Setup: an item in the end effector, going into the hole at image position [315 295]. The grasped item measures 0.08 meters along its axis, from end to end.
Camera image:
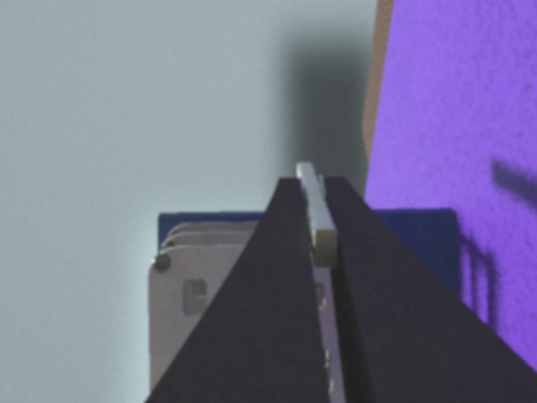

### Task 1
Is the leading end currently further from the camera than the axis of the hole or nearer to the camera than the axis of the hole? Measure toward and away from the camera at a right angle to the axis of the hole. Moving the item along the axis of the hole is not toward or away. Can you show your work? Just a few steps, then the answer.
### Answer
Leading end at [304, 174], hole at [315, 295]
Gap along the axis ≈ 1.7 mm
Pushed straight in, it lands at [304, 173]
Its miss has a component of 121.7 px nearer to the camera
Scale that way ≈ 2.68 px/mm
Offset = 121.7 / 2.68 = 45.4 mm
=> Nearer
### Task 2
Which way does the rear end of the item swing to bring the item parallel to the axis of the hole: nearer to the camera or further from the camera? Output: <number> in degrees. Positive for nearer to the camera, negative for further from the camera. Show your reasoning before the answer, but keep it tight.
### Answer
Leading end at [304, 174]
50 mm back along its center line: [315, 212]
If it were straight, that would be at [315, 212]
The difference has a component of 0.0 px further from the camera
At about 3.54 px/mm, that's 0.0 / 3.54 = 0.0 mm
Its rear end leans asin(0.0 / 50) = 0° that way
=> 0
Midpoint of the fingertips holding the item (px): [311, 191]
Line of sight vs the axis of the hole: 23°
